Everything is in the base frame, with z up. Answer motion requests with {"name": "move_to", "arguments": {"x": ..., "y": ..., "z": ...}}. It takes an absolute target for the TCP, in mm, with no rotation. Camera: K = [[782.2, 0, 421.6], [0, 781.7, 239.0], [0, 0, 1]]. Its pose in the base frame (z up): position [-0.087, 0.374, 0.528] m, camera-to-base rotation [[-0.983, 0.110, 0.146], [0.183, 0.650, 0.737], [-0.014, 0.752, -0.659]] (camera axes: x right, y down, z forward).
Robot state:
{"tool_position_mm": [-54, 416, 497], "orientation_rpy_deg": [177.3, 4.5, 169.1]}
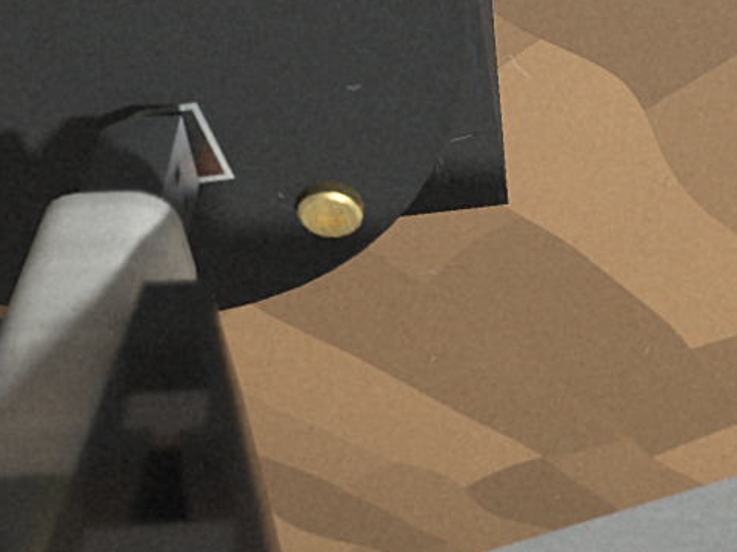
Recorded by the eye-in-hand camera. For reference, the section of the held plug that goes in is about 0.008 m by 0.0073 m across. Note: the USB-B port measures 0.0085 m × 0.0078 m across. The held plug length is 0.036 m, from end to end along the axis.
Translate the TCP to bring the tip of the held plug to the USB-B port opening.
{"name": "move_to", "arguments": {"x": -54, "y": 418, "z": 494}}
